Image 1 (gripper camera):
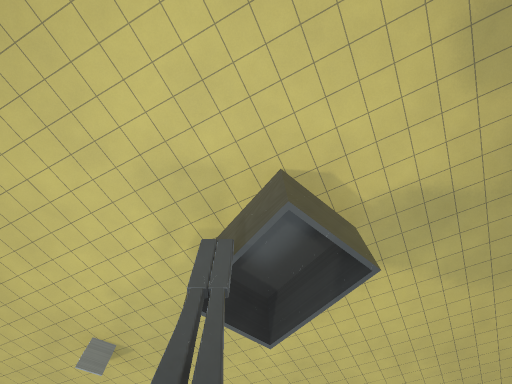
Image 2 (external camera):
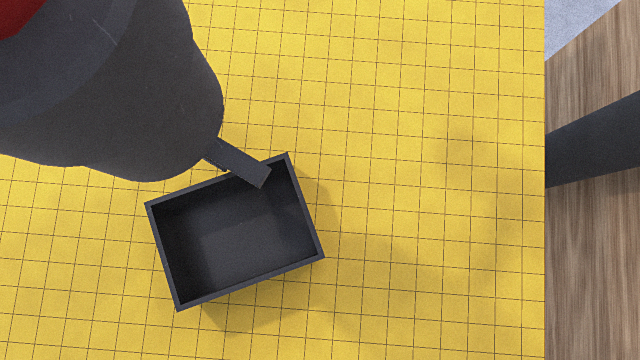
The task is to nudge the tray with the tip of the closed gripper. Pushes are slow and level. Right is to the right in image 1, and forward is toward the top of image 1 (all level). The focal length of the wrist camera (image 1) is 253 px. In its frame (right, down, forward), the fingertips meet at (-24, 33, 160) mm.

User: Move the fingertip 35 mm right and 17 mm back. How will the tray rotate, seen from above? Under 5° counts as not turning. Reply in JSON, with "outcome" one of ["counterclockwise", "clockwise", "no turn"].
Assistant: {"outcome": "clockwise"}

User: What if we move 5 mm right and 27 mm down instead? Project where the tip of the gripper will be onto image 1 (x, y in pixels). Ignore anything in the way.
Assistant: (229, 219)

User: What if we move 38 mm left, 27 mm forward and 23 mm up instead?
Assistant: (132, 230)

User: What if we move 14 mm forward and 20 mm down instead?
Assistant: (220, 208)
